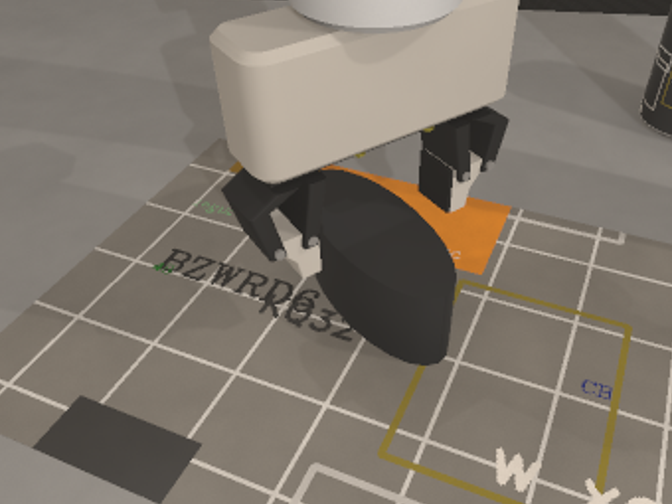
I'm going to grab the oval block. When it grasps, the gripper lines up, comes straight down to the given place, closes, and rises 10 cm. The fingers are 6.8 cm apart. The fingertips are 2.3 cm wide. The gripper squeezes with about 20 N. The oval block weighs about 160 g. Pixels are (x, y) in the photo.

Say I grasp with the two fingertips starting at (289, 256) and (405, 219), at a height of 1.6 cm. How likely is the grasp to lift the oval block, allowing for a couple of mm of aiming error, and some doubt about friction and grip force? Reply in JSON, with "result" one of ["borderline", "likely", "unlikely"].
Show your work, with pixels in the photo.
Way in: clear.
The fingers overlap it by 2.7 cm from their tips.
Width at the pads: 4.4 cm
Once gripped, the pads press on it about 10° from head-on.
Weight: about 160 g
Center of mass: (374, 261), 2.8 cm horizontally from the middle of where it's gripped
The pads can hold that.
Answer: {"result": "likely"}
